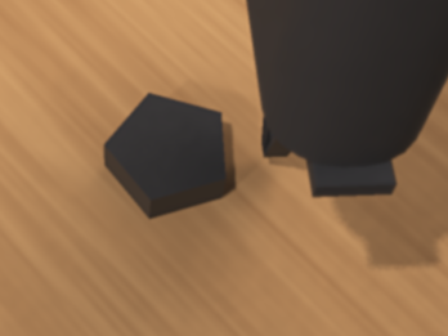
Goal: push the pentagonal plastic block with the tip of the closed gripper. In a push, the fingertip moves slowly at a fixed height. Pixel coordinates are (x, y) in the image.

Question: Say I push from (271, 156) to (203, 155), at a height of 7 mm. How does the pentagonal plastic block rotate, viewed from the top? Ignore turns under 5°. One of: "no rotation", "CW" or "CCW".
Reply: no rotation
